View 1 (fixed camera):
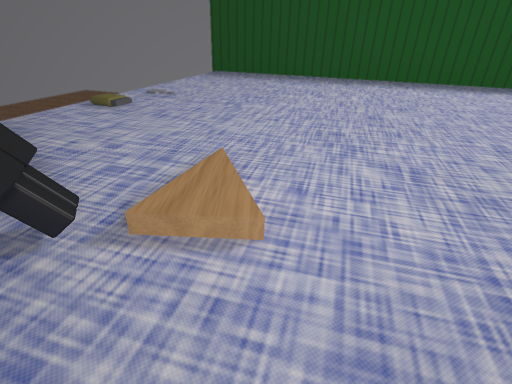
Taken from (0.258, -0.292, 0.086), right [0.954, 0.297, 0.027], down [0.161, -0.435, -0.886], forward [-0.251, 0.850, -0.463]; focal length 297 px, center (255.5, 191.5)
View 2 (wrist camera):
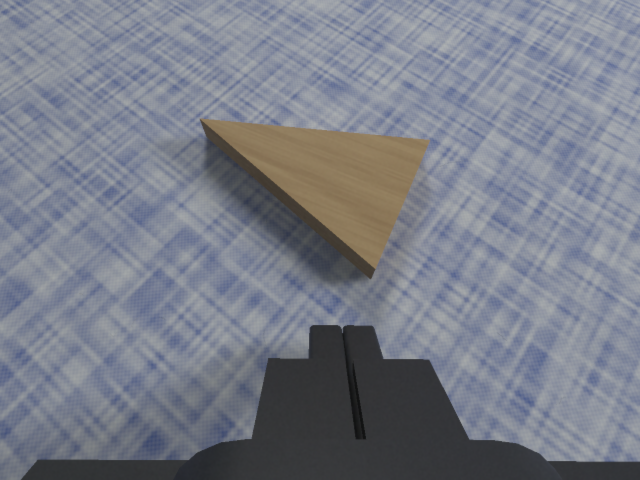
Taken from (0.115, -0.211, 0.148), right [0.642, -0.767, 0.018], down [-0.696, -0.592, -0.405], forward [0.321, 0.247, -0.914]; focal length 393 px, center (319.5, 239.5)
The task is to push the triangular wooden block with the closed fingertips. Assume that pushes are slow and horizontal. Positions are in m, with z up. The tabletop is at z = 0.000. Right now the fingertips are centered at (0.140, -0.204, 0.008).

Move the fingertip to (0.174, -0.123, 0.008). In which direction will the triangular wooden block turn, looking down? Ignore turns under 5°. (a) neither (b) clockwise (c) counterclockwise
b

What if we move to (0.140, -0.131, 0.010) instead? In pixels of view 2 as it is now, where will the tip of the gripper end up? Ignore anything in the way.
(197, 219)

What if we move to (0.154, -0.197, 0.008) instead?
(352, 299)

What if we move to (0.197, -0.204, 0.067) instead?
(493, 132)
